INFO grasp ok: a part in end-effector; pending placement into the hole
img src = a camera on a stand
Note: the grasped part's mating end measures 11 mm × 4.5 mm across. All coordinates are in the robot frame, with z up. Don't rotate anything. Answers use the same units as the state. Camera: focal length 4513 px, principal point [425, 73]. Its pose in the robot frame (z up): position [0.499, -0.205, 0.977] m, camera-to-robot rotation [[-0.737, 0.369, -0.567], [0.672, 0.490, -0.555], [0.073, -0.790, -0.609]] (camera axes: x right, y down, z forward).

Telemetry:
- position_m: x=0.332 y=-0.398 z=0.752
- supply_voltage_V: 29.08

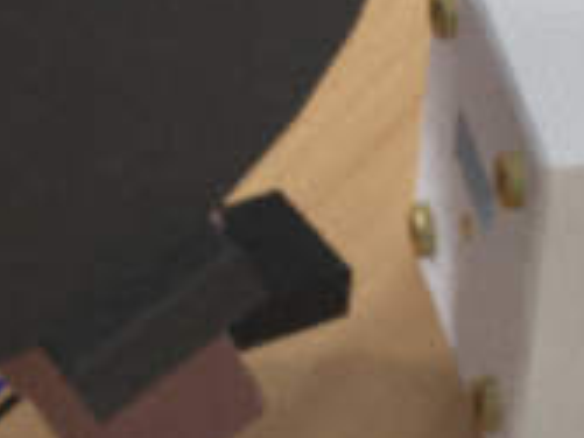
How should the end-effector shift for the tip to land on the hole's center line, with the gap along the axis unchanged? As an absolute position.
x=0.332 y=-0.398 z=0.759
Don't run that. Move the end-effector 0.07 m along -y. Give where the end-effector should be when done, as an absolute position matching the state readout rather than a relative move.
x=0.332 y=-0.468 z=0.752
